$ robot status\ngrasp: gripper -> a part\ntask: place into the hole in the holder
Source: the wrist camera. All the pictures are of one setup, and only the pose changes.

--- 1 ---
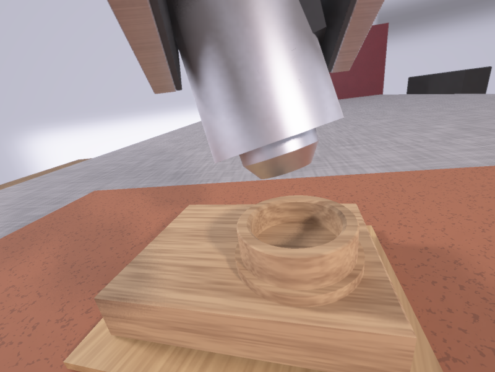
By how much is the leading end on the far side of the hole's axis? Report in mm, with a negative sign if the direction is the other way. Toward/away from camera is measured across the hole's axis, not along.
7
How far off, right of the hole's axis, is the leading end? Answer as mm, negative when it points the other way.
-2
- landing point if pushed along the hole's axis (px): [287, 208]
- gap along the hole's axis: 14 mm

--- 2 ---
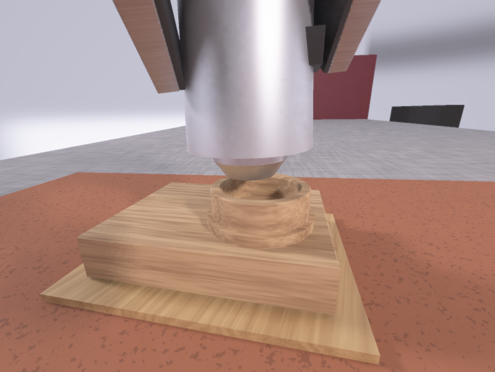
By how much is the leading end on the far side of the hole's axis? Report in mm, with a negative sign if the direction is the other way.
-4
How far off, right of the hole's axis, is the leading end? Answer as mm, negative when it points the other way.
-4
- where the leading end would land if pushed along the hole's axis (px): [250, 188]
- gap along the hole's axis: 6 mm

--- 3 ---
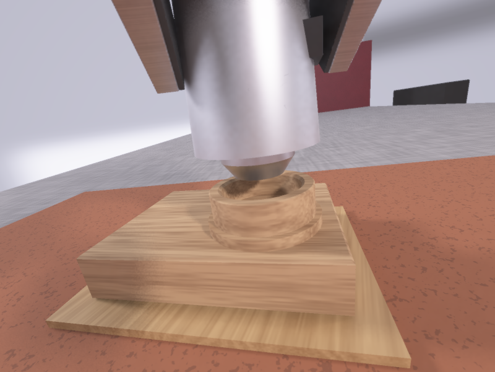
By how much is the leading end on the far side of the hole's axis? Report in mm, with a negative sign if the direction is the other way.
0
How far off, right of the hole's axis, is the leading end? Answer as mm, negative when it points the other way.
0
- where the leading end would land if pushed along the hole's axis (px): [260, 183]
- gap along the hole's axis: 4 mm

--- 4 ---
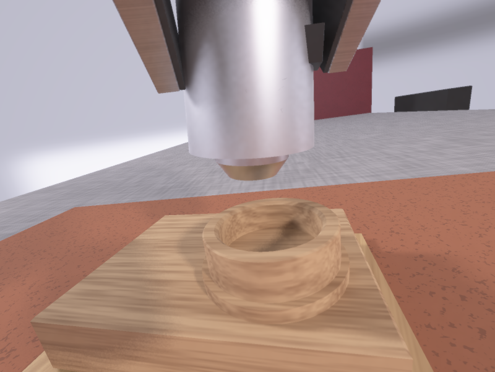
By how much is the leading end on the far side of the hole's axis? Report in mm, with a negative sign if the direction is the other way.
20
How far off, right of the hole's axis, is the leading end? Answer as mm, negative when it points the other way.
-3
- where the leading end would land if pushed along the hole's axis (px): [255, 198]
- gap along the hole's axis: 9 mm

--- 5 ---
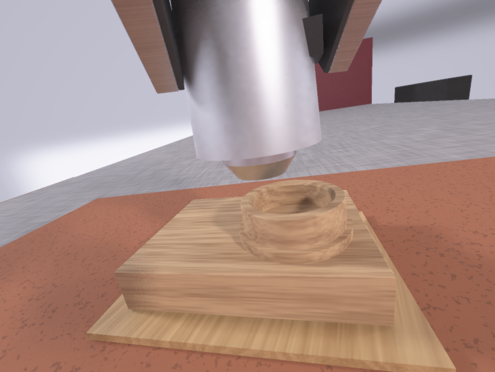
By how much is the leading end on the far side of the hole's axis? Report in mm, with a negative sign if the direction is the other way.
-1
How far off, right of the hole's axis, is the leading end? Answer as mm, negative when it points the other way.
-10
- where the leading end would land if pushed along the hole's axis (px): [264, 199]
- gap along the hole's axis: 10 mm

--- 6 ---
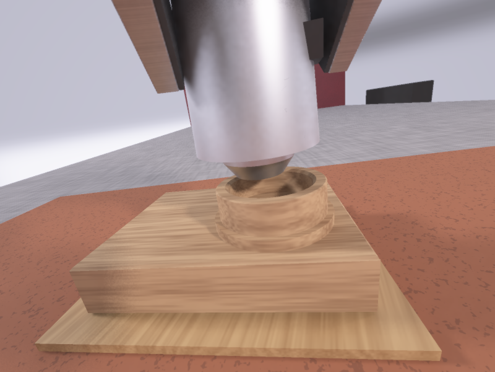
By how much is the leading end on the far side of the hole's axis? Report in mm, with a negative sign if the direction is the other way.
5
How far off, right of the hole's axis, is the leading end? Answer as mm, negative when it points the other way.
-3
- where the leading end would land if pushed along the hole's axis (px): [260, 177]
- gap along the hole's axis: 2 mm

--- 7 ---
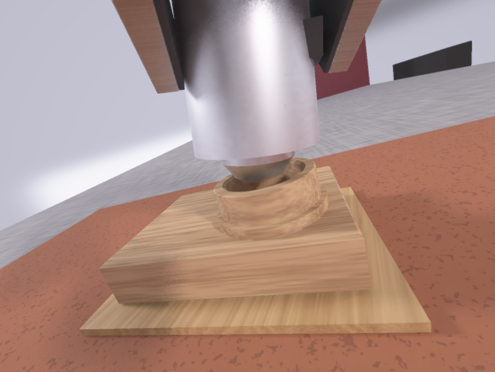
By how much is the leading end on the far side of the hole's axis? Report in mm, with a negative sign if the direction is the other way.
-2
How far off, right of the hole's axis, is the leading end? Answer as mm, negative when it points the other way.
-1
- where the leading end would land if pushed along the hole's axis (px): [260, 176]
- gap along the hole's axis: 1 mm

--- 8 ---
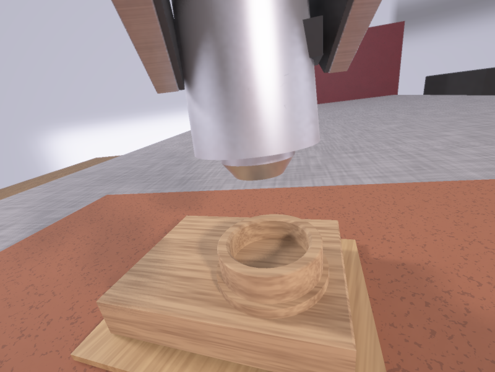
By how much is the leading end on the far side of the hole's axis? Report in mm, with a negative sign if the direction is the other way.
6
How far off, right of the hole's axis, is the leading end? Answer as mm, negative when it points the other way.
-1
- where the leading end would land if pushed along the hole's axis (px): [265, 229]
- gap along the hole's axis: 23 mm
